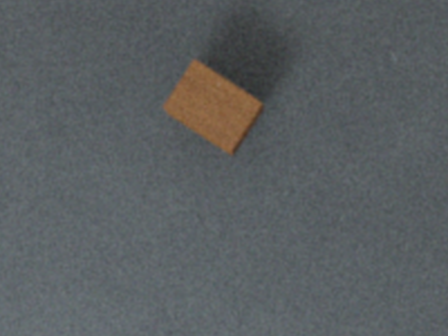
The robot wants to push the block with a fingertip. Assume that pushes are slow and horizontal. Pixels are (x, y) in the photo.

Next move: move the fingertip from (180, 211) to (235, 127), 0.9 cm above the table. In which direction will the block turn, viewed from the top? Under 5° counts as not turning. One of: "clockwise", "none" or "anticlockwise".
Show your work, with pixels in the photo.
In the photo, it goes mostly up.
The center of mass is at (214, 108).
The push's line passes right of the center of mass.
Pushing up, right of the center of mass, turns it counterclockwise.
Answer: anticlockwise
